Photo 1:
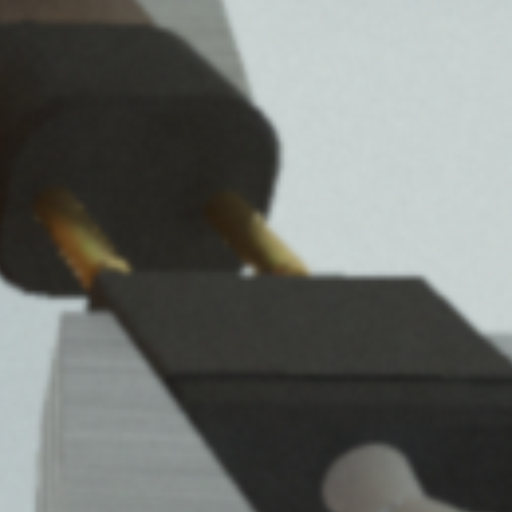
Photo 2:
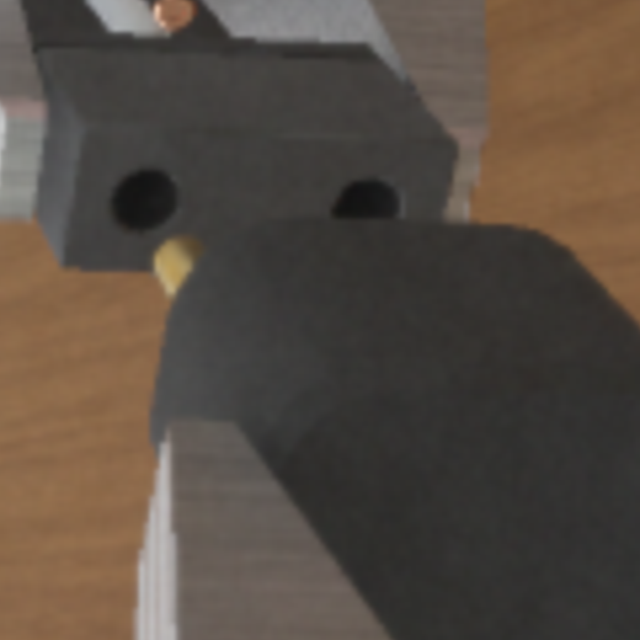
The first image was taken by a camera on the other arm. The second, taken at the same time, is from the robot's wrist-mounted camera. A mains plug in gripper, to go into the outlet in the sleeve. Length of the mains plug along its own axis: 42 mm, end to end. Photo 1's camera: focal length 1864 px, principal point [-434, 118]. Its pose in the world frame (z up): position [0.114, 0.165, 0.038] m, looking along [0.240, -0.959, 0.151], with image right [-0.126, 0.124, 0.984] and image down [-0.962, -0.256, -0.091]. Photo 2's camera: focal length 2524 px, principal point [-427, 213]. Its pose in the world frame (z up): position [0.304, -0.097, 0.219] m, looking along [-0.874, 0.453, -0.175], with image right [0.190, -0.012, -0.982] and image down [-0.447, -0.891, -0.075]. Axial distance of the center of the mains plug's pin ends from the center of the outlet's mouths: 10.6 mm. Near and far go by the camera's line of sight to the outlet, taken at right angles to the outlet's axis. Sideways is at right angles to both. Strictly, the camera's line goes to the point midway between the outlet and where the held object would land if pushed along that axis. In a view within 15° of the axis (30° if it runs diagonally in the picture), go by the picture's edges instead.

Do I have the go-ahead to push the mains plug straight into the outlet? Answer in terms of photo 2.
Yes. It's lined up and straight, so slide it straight in.
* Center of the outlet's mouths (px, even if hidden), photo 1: [245, 334]
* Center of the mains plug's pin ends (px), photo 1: [200, 281]
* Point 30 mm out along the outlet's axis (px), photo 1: [132, 195]
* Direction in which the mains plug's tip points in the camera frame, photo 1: [0.09, 0.40, -0.91]
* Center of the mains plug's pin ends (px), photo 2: [295, 262]
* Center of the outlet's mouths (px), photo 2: [258, 206]
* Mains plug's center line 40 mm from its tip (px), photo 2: [476, 525]
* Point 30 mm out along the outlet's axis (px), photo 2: [371, 375]
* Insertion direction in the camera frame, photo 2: [-0.03, -0.42, 0.91]
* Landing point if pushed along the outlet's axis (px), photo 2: [258, 207]
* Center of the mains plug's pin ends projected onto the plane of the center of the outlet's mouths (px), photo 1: [244, 335]
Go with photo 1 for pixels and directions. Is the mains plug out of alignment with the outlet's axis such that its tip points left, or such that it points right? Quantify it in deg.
Right, 0.3°
